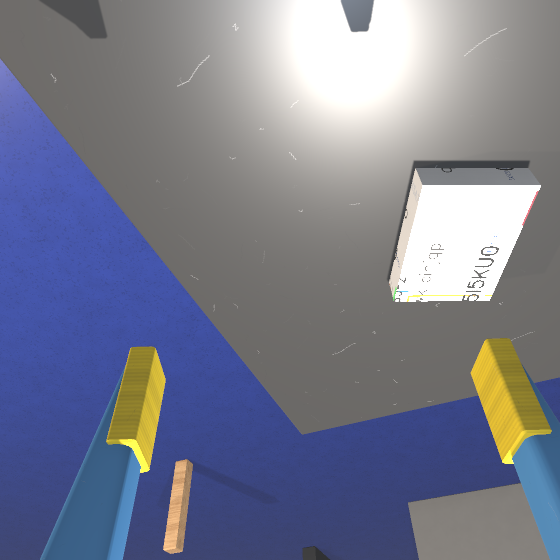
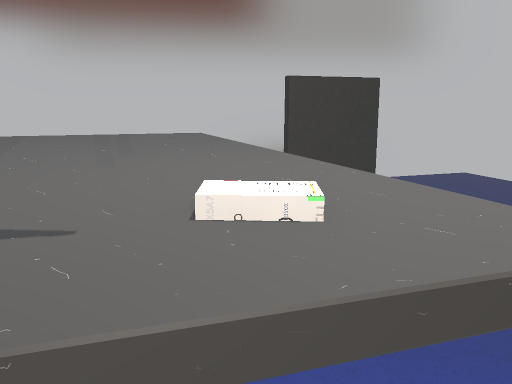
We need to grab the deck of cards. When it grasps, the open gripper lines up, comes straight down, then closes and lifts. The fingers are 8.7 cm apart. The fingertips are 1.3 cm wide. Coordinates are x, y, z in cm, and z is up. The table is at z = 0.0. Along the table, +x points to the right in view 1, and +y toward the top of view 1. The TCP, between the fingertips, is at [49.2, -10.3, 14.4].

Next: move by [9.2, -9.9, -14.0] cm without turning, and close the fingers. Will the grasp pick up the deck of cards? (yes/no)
yes
